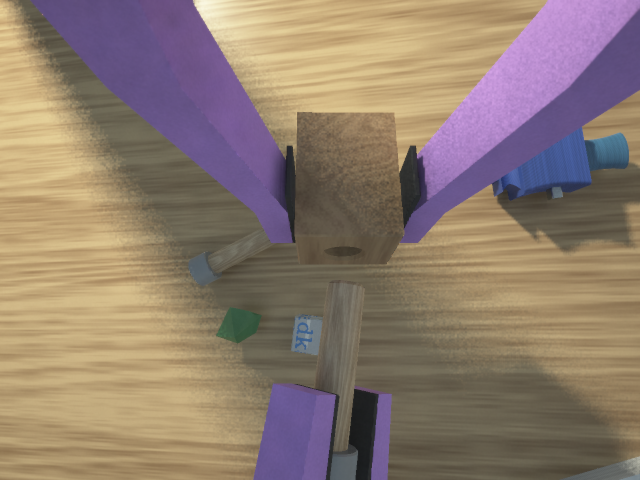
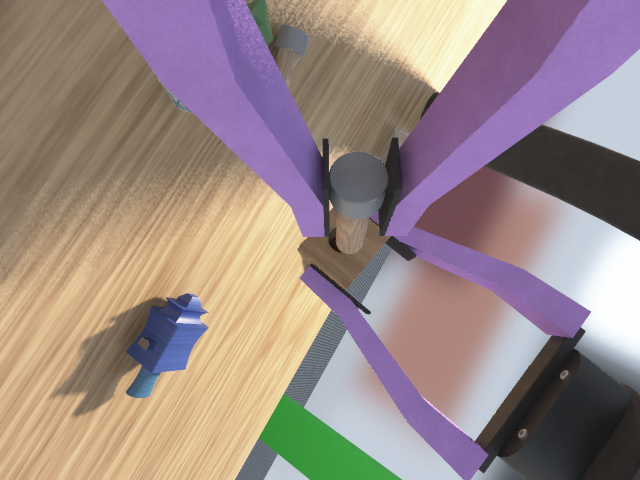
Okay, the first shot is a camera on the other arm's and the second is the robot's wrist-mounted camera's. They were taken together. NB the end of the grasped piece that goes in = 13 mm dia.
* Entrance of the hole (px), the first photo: (343, 253)
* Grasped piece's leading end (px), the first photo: (346, 283)
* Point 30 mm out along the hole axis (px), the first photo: (345, 337)
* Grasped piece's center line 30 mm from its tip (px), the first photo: (335, 373)
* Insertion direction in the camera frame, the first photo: [0.00, -0.94, 0.35]
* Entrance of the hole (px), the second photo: (341, 238)
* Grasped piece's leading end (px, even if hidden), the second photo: (349, 241)
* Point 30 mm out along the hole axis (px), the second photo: (343, 227)
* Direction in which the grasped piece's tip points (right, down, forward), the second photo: [0.03, 0.34, 0.94]
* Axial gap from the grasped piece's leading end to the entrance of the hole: 12.1 mm
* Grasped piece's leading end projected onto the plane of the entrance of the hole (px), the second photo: (348, 245)
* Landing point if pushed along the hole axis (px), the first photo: (345, 249)

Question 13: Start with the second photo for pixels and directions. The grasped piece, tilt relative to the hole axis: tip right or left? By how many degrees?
0°

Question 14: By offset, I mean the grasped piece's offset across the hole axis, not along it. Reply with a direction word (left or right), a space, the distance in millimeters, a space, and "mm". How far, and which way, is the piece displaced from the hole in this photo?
right 3.2 mm

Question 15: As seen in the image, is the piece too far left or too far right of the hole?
Too far right

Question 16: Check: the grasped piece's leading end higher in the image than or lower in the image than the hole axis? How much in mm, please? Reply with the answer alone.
Lower, 3.5 mm

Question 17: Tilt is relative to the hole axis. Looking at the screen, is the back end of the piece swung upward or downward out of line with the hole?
upward

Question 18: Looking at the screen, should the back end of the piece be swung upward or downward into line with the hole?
downward

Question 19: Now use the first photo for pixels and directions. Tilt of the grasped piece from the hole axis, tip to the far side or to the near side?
Near side

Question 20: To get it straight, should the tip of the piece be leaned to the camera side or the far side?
Lean it 5° to the far side.
